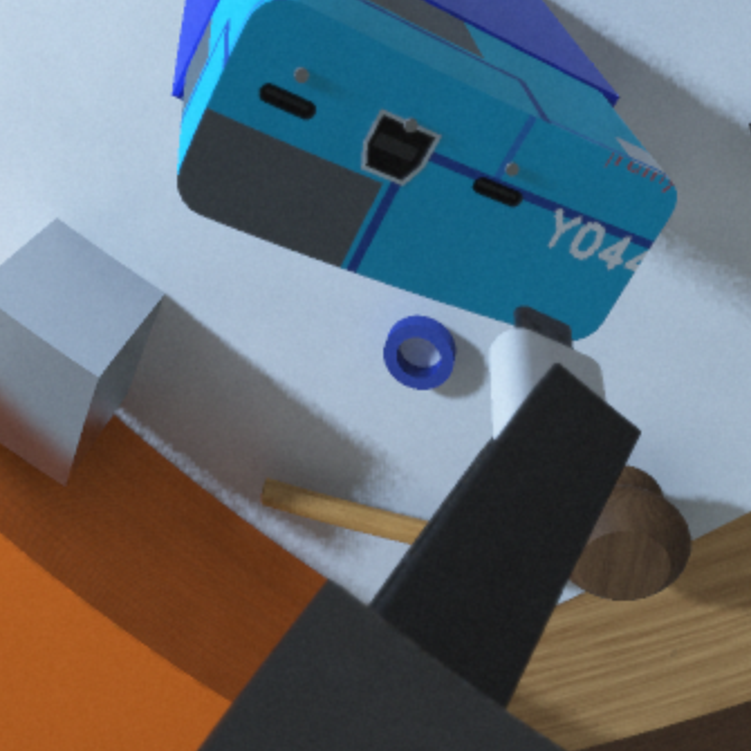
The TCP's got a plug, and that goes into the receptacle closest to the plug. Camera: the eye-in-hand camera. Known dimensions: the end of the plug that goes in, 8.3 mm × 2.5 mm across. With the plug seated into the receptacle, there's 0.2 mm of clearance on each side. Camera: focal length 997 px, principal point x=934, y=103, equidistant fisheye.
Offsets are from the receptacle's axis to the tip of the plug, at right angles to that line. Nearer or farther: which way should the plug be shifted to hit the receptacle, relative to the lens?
Nearer

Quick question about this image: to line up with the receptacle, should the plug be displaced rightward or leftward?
It should be displaced rightward.

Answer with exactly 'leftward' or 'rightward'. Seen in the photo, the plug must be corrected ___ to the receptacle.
rightward

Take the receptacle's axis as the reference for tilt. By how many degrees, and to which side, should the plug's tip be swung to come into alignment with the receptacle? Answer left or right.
16 degrees, left
